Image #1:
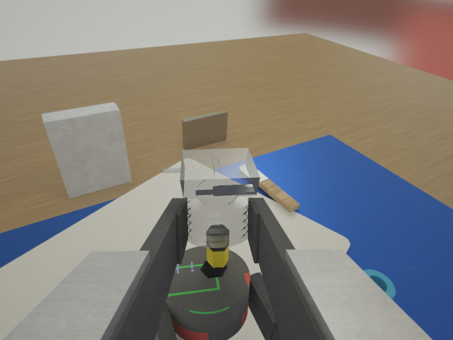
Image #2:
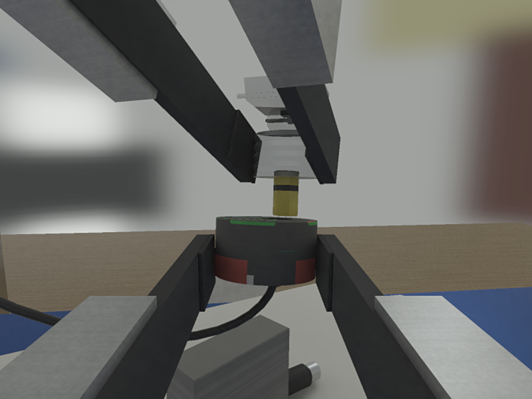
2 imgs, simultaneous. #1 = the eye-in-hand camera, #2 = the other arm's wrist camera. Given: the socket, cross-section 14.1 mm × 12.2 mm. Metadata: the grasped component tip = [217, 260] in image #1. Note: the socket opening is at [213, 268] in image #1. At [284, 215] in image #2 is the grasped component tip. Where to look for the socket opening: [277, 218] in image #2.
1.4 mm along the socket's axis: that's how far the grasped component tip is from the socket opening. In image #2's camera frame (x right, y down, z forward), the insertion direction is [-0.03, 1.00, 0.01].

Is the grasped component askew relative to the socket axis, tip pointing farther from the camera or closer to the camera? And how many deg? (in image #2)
0°
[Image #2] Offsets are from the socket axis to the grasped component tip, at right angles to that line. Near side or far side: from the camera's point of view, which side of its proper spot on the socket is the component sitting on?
Far side
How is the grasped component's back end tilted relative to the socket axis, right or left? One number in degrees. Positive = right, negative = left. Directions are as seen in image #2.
0
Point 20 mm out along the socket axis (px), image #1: [213, 239]
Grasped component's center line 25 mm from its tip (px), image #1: [217, 224]
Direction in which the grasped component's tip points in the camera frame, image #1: [-0.01, 0.88, 0.47]
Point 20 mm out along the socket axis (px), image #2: [278, 175]
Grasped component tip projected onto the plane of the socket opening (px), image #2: [284, 218]
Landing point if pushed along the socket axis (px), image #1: [217, 262]
